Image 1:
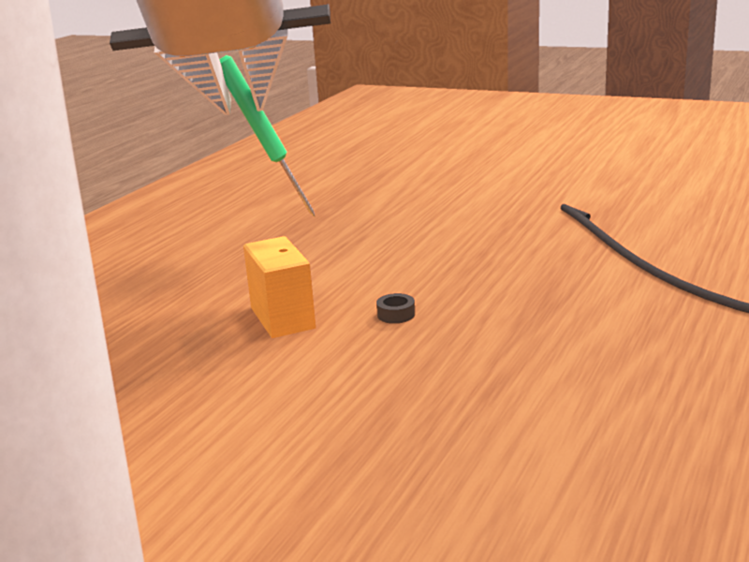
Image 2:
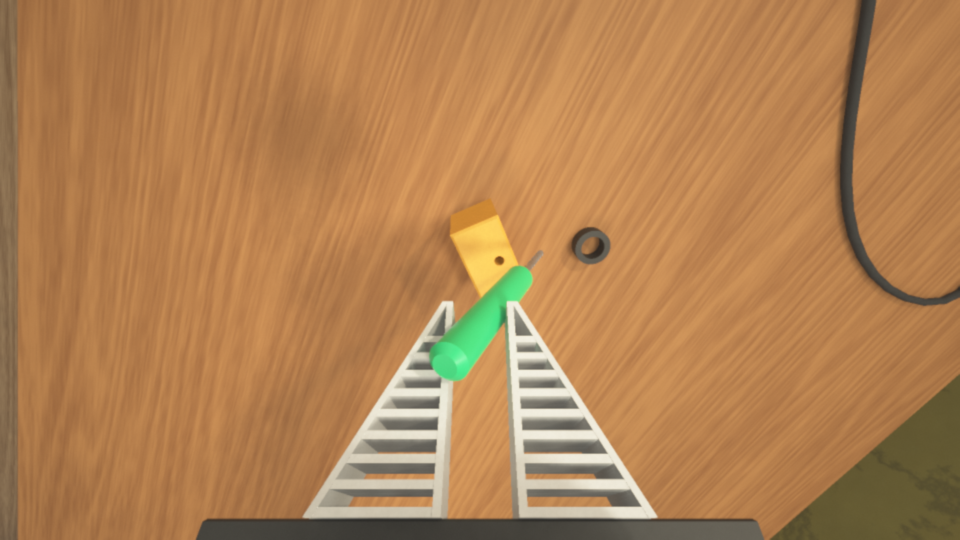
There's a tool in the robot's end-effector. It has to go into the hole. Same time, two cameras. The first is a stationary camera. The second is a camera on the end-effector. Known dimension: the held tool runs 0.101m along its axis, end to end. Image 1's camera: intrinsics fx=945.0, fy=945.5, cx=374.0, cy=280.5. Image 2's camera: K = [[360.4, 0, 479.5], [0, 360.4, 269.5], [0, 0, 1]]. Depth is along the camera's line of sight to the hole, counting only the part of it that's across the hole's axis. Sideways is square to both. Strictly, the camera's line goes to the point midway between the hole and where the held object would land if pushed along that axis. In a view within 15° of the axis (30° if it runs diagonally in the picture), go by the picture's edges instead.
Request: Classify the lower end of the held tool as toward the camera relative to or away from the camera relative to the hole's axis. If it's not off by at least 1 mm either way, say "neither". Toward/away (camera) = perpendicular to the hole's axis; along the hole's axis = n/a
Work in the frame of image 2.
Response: toward
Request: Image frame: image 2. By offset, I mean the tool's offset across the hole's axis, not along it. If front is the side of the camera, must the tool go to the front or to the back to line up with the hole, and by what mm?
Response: To the back, 1.6 mm.
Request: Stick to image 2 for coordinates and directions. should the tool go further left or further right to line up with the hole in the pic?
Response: further left
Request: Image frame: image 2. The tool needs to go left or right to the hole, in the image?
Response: Left
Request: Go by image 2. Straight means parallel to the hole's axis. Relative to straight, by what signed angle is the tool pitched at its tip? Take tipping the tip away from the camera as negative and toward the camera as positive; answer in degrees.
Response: -15°
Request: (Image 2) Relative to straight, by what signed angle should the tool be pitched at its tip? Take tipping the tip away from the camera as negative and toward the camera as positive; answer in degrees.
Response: +15°
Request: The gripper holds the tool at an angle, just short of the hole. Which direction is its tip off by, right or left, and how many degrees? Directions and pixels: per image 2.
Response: Right, 21 degrees
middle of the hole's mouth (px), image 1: (283, 250)
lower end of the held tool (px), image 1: (314, 217)
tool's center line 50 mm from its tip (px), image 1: (269, 140)
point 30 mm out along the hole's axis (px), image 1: (277, 200)
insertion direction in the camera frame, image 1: [0.06, 0.91, 0.40]
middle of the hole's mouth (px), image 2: (499, 260)
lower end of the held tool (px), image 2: (542, 250)
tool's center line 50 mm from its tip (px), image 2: (511, 287)
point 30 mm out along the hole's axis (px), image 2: (507, 285)
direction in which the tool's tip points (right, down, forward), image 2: [0.37, -0.31, 0.88]
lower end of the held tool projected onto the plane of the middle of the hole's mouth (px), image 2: (535, 240)
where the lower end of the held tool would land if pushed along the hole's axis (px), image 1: (317, 242)
